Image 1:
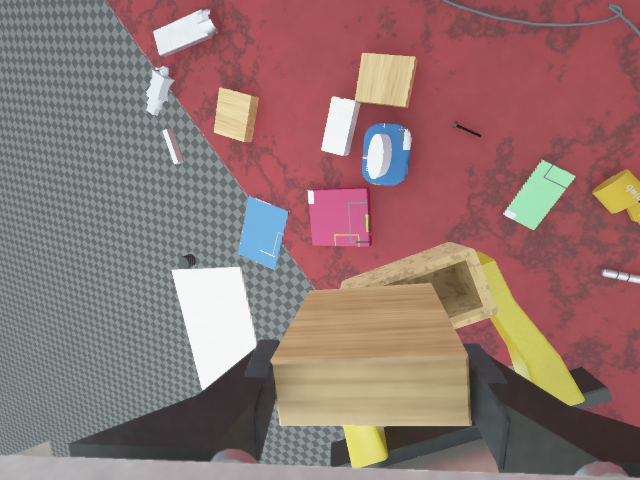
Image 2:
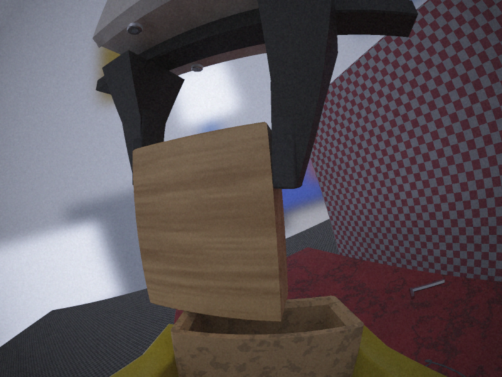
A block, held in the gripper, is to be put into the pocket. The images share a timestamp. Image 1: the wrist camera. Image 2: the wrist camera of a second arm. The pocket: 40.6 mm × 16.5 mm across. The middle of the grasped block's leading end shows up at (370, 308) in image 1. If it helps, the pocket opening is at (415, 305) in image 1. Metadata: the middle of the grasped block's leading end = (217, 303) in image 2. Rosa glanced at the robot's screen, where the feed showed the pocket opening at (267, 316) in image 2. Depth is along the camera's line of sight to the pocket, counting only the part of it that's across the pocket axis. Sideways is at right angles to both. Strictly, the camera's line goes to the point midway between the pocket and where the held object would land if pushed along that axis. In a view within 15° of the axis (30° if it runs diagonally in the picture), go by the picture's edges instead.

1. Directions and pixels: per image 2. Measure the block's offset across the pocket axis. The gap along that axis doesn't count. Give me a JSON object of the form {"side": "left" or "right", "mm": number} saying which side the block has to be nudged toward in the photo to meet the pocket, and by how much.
{"side": "right", "mm": 14.0}
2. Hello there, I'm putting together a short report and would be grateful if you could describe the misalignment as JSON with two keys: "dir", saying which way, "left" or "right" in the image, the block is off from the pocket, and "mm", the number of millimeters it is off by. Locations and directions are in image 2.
{"dir": "left", "mm": 14.0}
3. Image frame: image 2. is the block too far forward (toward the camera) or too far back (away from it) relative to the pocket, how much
too far back, 5.1 mm
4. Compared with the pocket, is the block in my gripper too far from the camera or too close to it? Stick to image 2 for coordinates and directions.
It's too far from the camera.
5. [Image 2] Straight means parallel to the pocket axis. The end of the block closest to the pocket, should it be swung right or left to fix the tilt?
It should be swung left.
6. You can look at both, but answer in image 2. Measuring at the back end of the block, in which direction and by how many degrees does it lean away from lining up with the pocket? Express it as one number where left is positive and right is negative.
+5°
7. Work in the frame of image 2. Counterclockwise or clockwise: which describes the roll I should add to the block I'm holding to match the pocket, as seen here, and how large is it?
Counterclockwise, 16°.
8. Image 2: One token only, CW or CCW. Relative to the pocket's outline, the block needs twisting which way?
CCW
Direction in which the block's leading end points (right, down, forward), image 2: [0.08, 1.00, -0.02]
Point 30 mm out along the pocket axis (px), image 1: (435, 336)
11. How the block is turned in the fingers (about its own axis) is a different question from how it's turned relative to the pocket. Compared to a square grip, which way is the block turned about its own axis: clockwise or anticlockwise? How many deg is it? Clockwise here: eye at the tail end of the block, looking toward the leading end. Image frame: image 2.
6 deg anticlockwise
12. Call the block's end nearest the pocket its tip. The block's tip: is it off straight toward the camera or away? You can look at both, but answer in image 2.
Away, by 5°.
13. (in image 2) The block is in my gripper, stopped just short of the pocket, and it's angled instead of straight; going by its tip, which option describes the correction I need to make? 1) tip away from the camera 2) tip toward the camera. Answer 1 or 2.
2
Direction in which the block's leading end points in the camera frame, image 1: [0.15, -0.18, 0.97]
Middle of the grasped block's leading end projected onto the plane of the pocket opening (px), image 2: (218, 309)
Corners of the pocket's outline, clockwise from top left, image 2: (200, 302), (328, 300), (348, 322), (186, 327)
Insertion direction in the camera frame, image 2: [0.00, 0.99, -0.11]
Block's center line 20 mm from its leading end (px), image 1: (369, 335)
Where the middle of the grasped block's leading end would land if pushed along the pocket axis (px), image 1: (370, 306)
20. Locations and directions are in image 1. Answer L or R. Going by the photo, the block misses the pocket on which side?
L
